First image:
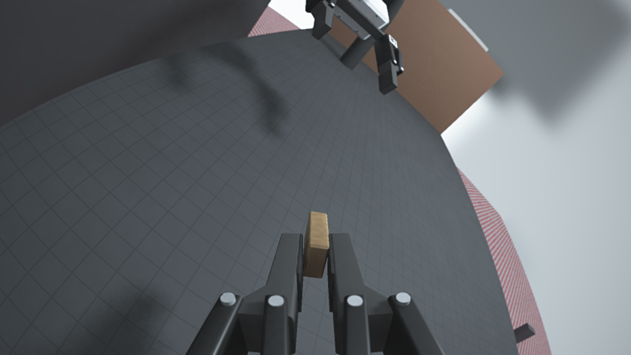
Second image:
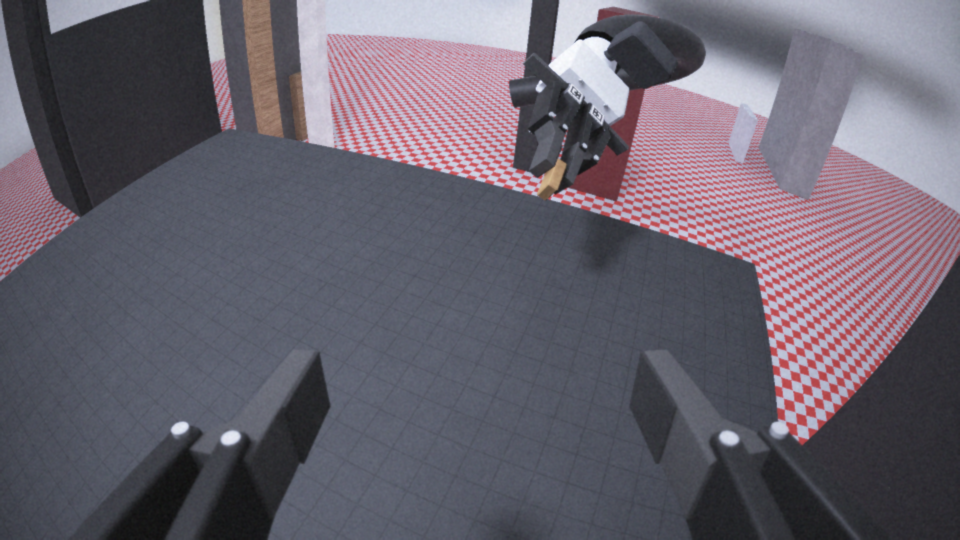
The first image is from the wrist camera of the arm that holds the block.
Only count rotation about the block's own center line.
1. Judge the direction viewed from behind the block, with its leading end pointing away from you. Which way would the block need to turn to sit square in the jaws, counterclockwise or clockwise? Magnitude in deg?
counterclockwise, 10 degrees
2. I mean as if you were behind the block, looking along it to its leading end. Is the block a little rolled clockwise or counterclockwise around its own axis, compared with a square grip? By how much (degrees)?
clockwise, 10 degrees
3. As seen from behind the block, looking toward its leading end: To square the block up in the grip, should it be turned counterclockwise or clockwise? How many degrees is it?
counterclockwise, 10 degrees
